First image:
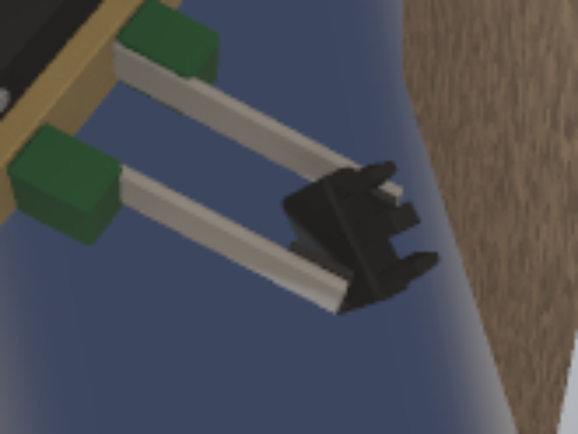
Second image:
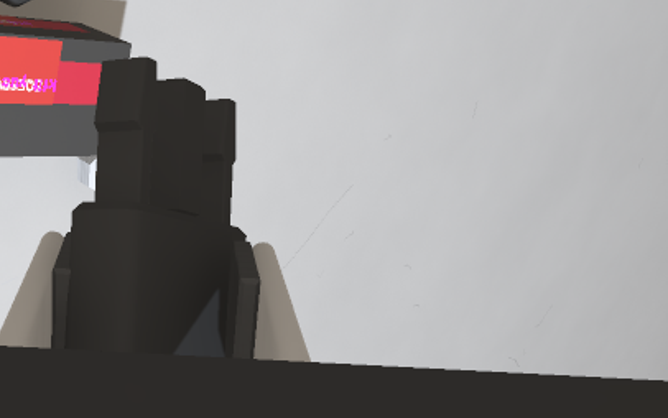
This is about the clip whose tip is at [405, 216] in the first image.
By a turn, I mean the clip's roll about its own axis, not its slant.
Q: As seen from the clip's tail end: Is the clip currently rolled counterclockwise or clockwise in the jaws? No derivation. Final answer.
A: Counterclockwise
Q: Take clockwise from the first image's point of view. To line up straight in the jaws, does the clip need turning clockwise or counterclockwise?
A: Counterclockwise
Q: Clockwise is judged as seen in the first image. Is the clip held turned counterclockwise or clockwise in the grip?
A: Clockwise
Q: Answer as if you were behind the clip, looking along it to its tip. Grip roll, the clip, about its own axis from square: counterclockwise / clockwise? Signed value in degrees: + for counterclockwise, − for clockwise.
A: 30
